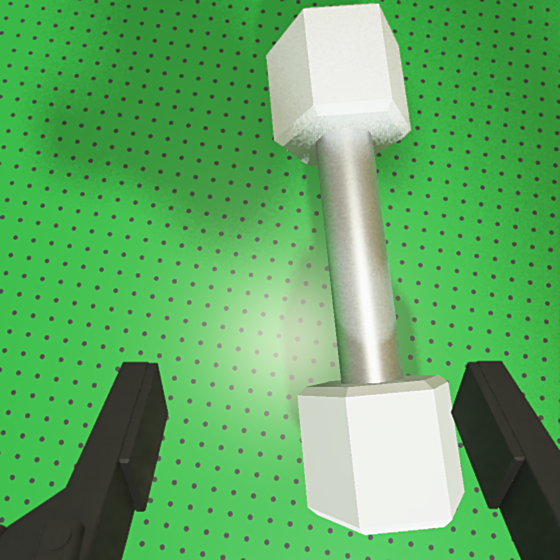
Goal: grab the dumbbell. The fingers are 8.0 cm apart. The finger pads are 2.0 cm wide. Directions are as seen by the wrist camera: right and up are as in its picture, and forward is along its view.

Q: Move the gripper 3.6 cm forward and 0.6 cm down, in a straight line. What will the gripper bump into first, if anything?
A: The dumbbell

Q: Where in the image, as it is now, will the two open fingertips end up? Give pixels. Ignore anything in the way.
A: (189, 381) and (416, 380)

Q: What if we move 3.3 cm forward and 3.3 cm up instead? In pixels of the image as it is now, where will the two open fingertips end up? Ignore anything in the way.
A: (188, 269) and (420, 269)

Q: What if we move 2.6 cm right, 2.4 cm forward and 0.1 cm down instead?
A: (263, 374) and (509, 373)

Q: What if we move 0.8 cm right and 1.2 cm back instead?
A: (182, 400) and (508, 398)

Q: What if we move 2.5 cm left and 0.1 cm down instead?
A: (71, 392) and (367, 391)
